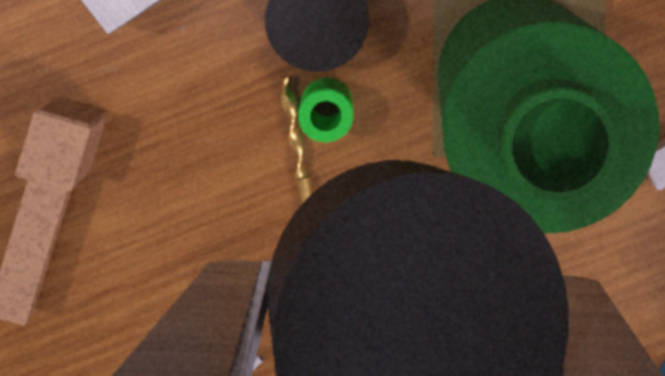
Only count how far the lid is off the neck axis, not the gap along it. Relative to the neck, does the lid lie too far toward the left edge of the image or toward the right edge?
It lies too far toward the left edge.
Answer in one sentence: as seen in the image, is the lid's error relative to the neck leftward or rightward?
Its error is leftward.
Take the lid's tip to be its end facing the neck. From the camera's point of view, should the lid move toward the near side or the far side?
Toward the far side.
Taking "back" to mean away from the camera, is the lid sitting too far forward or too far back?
too far forward
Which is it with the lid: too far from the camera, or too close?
Too close to the camera, 18 mm.
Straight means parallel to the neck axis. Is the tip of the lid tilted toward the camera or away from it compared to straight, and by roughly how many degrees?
Away from the camera, 10°
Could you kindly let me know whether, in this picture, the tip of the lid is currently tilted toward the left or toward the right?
The tip is tilted toward the left.
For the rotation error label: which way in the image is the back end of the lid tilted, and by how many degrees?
Right, 17°
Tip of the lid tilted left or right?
Left
